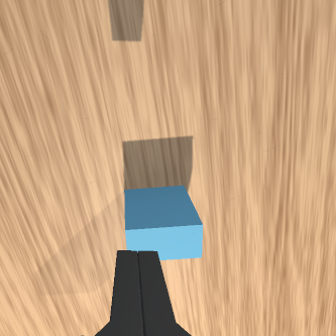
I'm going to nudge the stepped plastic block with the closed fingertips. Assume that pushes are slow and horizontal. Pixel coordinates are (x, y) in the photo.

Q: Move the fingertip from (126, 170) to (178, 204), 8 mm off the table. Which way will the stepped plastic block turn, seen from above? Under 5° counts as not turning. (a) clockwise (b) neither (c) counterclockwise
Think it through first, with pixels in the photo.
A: In the photo, it goes mostly right.
The center of mass is at (158, 222). Projected to the push's height, it's at (155, 210).
The push's line passes above the center of mass.
Pushing right, above the center of mass, turns it clockwise.
Answer: a
